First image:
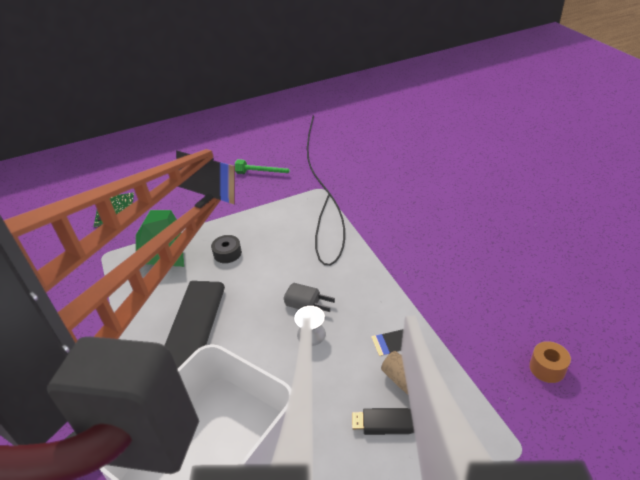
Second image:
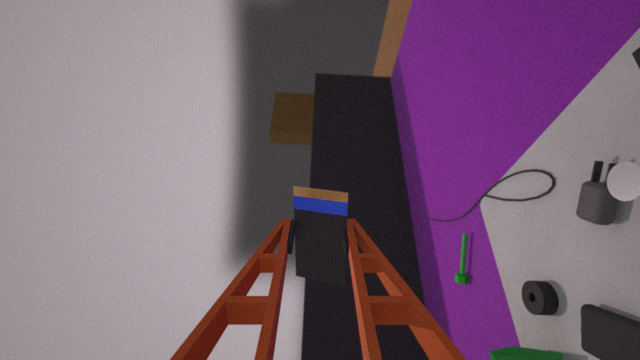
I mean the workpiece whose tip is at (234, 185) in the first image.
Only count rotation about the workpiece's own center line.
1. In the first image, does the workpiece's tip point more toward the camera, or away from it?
toward

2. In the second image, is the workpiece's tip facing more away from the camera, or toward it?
toward

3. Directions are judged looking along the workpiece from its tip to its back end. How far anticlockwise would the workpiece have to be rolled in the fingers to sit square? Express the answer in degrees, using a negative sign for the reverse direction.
17

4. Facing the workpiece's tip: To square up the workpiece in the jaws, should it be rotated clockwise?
no
